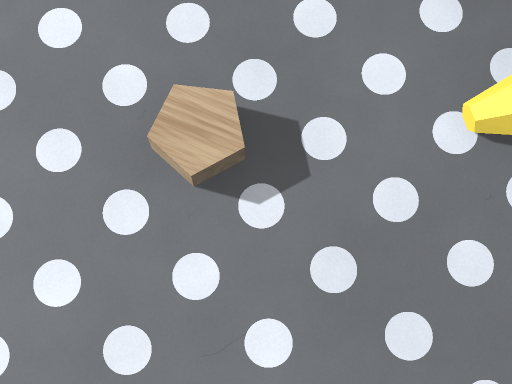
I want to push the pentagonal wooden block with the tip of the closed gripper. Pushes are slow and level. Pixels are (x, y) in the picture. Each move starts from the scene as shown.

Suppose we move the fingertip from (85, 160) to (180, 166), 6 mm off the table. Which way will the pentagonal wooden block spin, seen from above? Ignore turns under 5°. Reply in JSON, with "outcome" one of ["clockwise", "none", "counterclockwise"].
{"outcome": "counterclockwise"}

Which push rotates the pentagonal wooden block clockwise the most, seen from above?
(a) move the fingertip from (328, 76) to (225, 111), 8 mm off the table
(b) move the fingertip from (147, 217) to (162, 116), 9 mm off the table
(b)

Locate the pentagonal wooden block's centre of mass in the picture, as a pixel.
(199, 133)

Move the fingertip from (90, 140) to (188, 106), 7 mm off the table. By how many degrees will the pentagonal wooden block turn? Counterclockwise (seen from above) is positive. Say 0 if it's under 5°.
-18

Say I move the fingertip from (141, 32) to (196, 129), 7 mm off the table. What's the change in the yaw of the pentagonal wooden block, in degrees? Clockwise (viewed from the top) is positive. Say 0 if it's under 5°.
0
